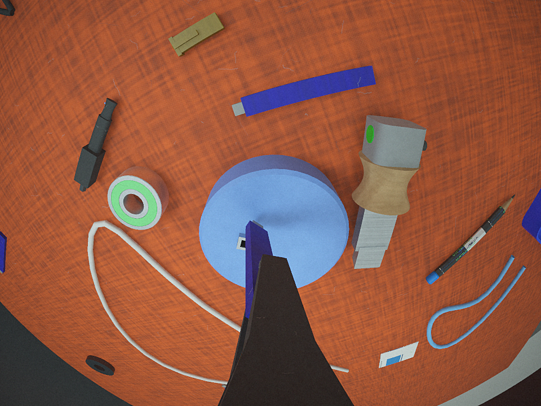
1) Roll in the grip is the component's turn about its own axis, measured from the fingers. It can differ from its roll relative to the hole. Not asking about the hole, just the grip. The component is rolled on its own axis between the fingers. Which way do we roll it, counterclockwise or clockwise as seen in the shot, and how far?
Counterclockwise, 21°

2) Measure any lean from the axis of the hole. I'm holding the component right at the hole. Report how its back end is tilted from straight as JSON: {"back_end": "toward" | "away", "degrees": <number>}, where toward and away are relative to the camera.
{"back_end": "toward", "degrees": 16}

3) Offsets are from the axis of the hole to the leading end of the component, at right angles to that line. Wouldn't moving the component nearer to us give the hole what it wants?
No

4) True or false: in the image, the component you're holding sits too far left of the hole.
False

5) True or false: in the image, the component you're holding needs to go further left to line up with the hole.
True

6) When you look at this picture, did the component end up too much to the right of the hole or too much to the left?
right

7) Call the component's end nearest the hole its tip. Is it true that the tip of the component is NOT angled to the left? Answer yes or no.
no

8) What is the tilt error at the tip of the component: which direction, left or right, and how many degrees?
Left, 2°

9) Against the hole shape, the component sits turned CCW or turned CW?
CW
